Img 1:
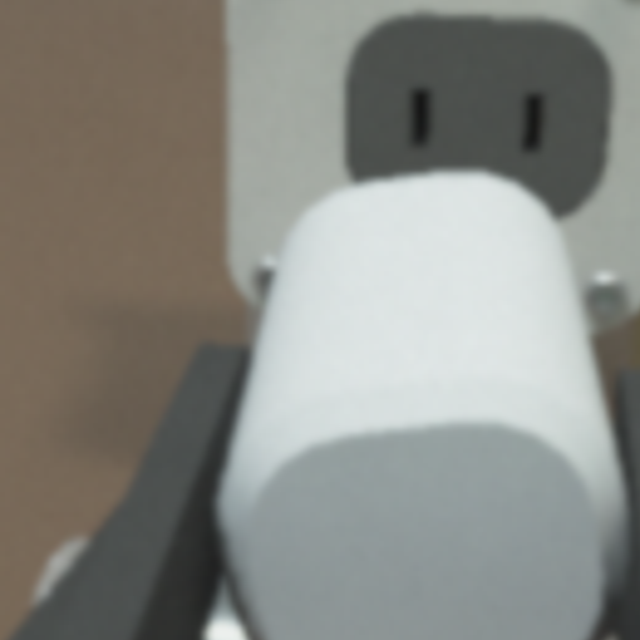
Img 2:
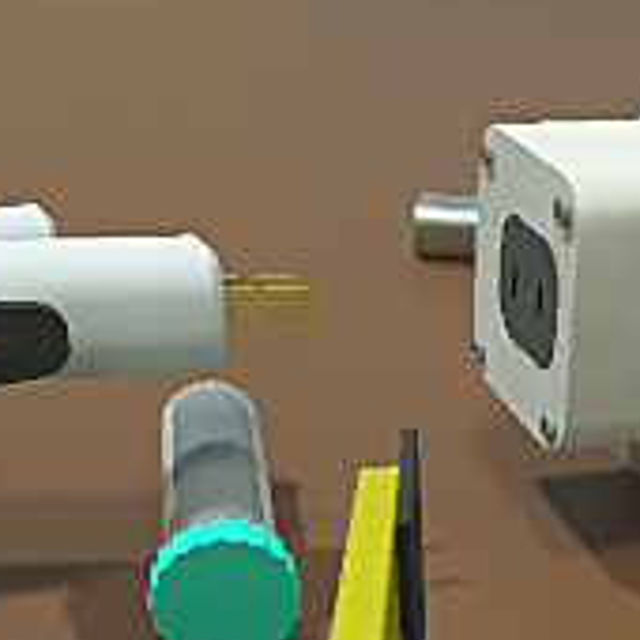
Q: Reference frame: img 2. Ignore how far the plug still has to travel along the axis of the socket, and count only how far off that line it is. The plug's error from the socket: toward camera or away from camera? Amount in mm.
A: Away from camera, 4.2 mm.

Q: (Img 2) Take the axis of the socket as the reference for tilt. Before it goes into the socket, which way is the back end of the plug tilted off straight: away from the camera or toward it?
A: The back end is tilted 2.5° toward the camera.

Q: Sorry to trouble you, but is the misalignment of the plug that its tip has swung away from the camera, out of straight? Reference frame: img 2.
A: Yes

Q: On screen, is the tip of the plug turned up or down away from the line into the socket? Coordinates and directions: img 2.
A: down

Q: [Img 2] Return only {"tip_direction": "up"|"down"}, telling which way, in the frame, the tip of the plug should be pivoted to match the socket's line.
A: {"tip_direction": "up"}

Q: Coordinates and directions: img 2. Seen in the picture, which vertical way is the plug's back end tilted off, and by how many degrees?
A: Up, 1.9°

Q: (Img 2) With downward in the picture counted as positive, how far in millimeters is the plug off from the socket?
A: -1.8 mm
